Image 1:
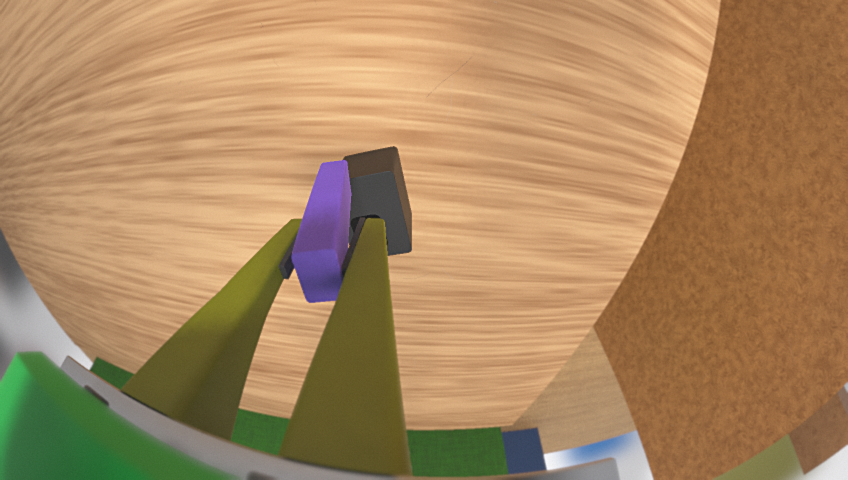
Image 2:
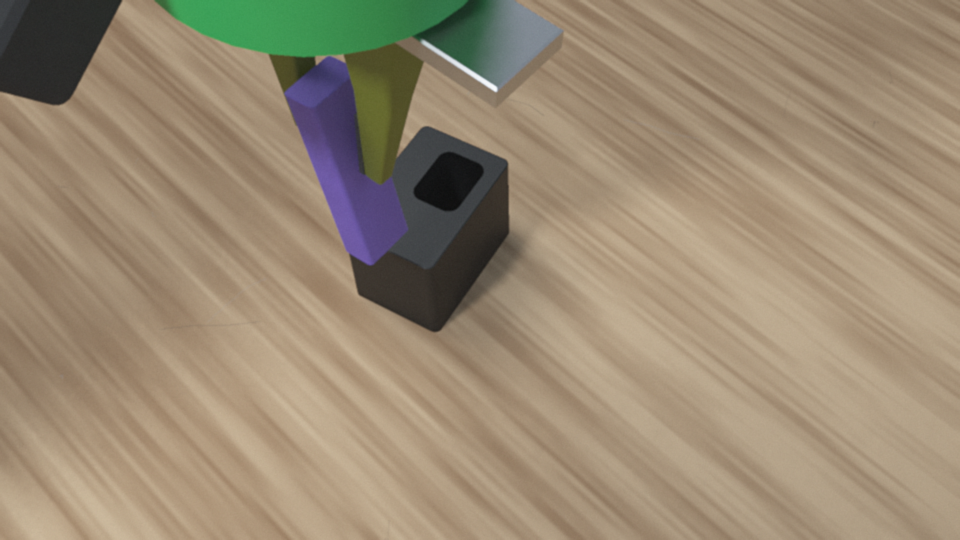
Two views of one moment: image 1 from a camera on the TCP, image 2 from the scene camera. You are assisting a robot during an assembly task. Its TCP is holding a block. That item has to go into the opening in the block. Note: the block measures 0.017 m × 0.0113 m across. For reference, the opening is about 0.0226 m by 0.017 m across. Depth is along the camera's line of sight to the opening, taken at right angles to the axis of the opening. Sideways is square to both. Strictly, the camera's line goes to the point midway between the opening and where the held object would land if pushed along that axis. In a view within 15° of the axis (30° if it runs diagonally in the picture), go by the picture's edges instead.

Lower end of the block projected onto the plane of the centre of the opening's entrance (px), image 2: (383, 274)

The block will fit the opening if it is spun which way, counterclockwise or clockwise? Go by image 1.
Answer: counterclockwise
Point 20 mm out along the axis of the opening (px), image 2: (445, 140)
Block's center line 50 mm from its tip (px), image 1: (324, 248)
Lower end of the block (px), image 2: (377, 239)
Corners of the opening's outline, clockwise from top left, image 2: (444, 148), (488, 167), (453, 215), (408, 194)
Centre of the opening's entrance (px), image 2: (448, 181)
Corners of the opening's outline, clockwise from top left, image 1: (348, 218), (379, 213), (389, 247), (360, 252)
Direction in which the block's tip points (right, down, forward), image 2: [0.16, 0.62, 0.77]
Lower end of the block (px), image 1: (336, 179)
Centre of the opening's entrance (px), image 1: (369, 233)

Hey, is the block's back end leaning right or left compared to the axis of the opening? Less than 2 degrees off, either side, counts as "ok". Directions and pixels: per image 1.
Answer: Right

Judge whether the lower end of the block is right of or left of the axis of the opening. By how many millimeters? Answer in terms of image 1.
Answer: Left, 23 mm

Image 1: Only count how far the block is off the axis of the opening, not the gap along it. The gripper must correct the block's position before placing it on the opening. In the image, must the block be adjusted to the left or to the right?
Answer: To the right

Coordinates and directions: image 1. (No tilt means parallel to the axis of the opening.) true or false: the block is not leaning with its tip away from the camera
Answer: false

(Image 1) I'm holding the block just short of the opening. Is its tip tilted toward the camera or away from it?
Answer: Away from the camera.
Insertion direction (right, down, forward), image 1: [-0.04, -0.59, 0.80]
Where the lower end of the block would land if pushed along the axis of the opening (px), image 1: (344, 163)

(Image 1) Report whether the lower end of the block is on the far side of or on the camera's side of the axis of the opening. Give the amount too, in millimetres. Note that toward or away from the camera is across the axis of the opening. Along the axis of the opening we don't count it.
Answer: Camera's side, 34 mm

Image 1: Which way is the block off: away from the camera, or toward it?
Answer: toward
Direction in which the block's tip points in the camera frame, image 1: [-0.18, -0.56, 0.80]
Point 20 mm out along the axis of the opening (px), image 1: (364, 256)

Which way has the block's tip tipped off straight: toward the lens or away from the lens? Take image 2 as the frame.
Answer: Toward the lens, by 5°.

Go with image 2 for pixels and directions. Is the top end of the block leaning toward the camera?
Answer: No
